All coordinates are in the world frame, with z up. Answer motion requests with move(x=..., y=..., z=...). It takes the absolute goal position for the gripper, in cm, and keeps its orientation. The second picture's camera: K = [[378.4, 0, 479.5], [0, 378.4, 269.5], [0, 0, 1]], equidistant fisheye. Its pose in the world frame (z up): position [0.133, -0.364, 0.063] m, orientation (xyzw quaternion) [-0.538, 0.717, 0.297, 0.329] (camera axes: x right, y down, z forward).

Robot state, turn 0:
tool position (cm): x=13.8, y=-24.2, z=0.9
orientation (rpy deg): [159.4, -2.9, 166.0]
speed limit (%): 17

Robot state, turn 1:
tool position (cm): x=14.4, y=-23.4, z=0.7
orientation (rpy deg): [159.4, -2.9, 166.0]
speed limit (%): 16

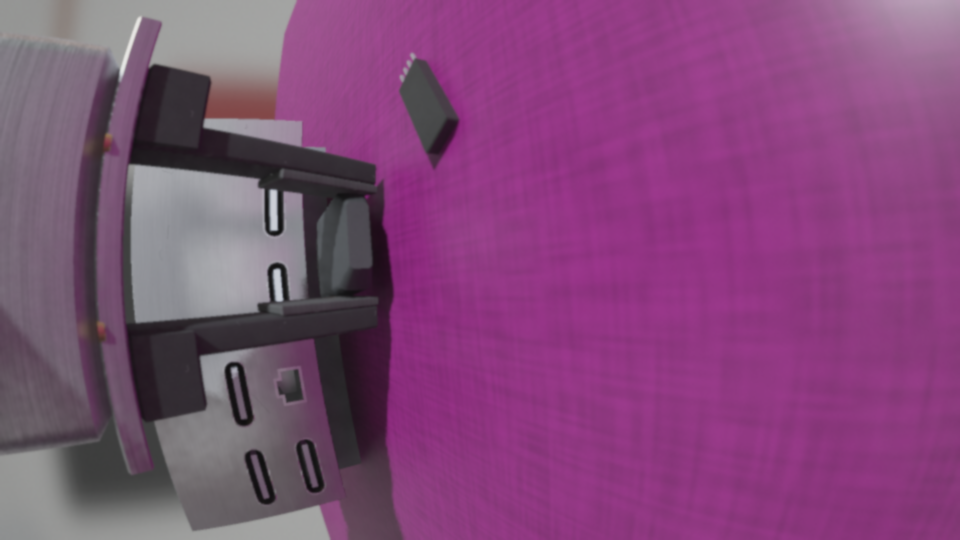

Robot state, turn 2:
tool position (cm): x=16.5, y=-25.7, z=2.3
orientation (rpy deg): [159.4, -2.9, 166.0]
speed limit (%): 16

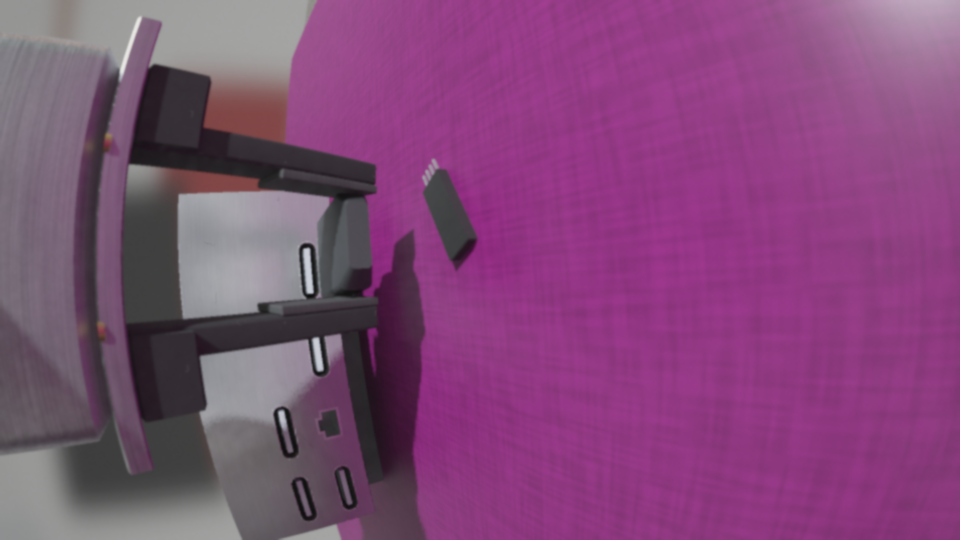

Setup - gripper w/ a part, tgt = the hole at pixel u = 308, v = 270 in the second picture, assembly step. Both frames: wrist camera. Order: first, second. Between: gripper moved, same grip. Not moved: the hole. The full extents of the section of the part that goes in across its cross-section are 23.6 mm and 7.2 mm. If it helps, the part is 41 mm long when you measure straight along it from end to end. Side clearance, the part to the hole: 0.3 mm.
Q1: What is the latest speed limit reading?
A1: 16%

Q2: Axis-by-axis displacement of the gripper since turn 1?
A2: x=2.1, y=-2.3, z=1.6

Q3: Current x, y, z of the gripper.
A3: x=16.5, y=-25.7, z=2.3

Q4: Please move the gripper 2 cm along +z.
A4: move(x=16.5, y=-25.7, z=4.3)
